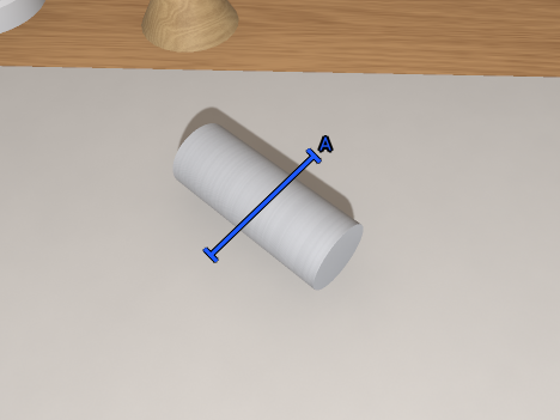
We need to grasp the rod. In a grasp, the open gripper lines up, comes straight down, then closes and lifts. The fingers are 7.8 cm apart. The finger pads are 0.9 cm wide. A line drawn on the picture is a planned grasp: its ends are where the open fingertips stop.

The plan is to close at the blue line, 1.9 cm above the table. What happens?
It's held firmly, and lifts cleanly.
